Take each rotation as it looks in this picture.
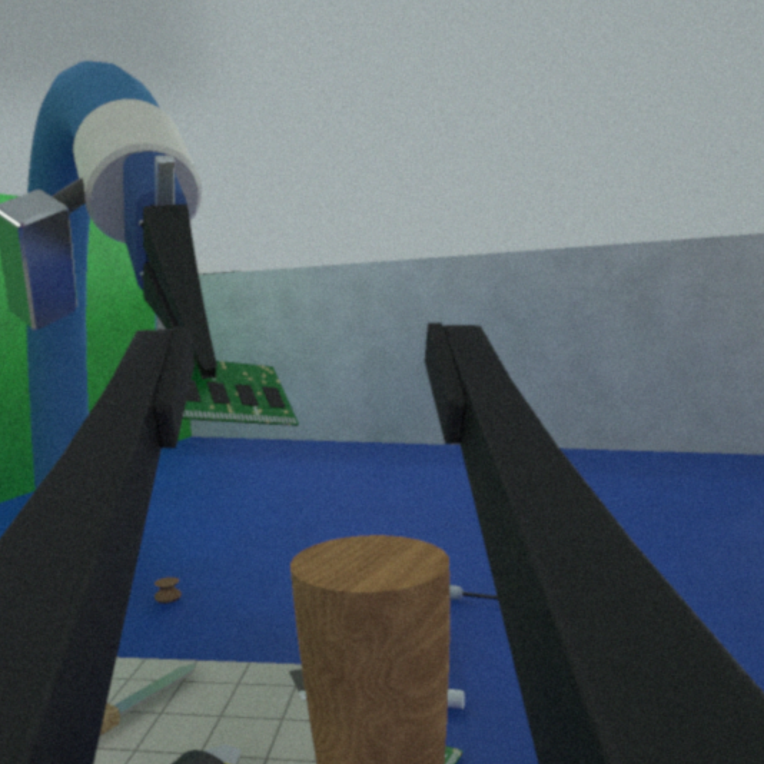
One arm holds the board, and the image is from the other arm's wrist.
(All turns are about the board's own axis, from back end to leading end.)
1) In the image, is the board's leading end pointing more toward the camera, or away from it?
toward
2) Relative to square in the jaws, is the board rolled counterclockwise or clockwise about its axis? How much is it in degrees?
16.4 degrees clockwise
